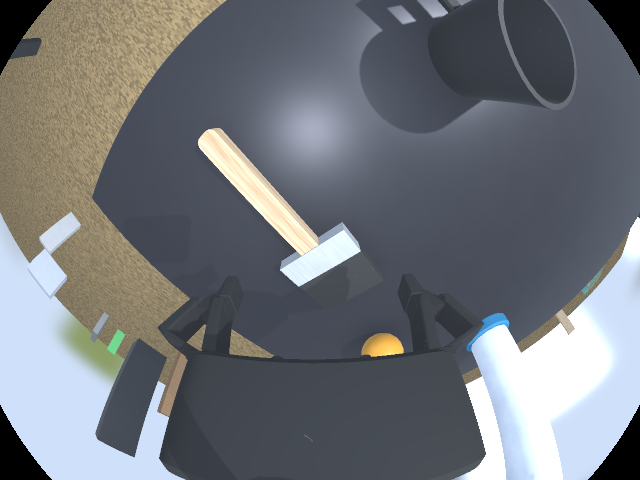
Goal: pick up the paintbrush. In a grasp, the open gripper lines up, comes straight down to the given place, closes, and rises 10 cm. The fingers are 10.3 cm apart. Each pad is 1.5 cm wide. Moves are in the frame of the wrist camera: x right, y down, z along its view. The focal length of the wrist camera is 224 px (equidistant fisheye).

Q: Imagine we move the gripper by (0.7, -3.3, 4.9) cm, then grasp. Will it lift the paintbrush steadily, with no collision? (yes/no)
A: yes

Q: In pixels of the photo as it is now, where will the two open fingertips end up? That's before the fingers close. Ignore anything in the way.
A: (268, 235) and (388, 234)
